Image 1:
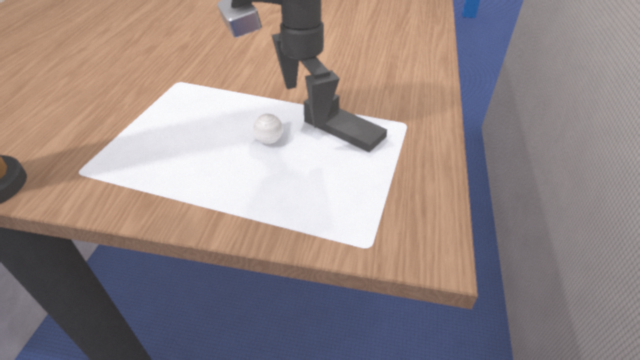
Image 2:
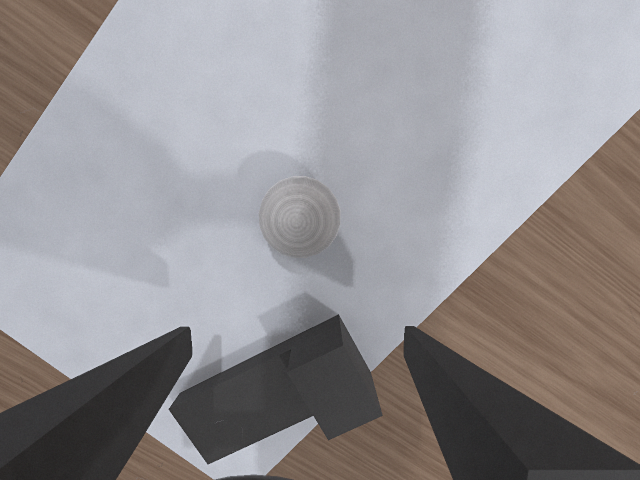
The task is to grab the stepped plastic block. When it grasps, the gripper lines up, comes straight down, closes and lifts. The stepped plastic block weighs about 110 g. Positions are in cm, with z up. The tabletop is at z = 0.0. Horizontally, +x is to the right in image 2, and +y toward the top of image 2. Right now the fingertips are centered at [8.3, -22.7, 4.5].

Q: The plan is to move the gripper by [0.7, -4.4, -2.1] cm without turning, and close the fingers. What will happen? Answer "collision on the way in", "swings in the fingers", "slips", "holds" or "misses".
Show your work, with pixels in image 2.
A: Open fingertips: [225, 390] and [400, 389]
Their height above the table: 2.3 cm
Way in: clear.
The fingers overlap it by 1.4 cm from their tips.
Width at the pads: 4.4 cm
Once gripped, the pads press on it head-on.
Weight: about 110 g
Center of mass: [289, 387], 3.2 cm horizontally from the middle of where it's gripped
The pads can hold that.
Answer: holds
